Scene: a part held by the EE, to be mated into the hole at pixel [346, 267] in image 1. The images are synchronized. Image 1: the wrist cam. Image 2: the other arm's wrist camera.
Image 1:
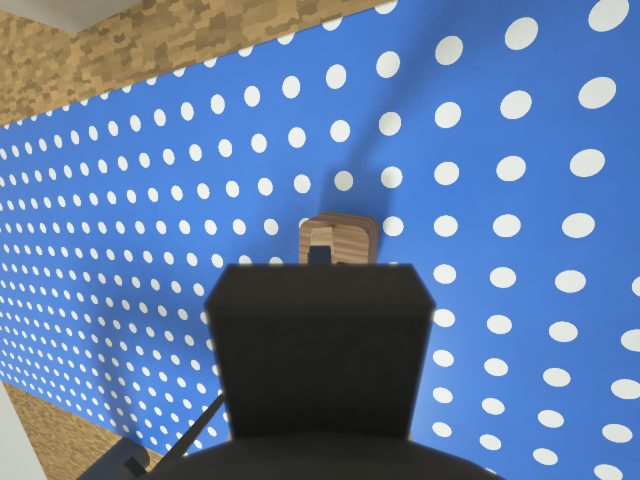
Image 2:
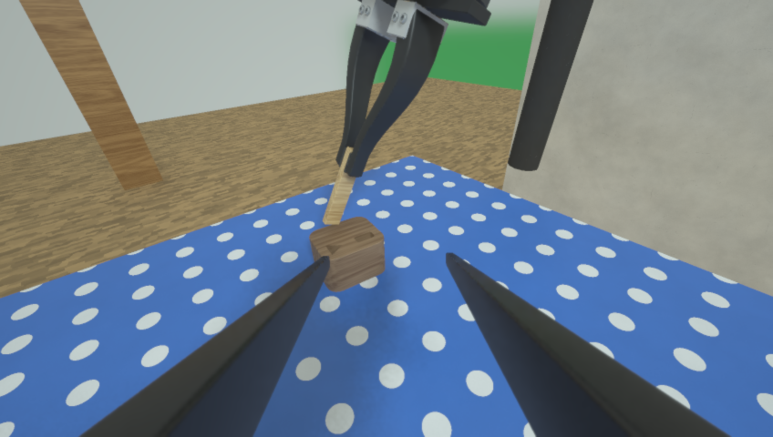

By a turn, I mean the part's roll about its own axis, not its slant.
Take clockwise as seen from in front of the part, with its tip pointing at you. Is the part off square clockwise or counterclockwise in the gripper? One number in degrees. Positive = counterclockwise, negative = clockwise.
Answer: -4

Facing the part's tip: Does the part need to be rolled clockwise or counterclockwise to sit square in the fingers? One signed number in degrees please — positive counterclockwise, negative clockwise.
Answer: 4

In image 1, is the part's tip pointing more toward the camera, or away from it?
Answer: Away

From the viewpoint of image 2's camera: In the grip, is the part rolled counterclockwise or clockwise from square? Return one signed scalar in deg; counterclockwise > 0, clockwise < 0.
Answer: 4

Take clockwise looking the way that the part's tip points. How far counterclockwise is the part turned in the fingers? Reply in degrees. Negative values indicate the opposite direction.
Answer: 4
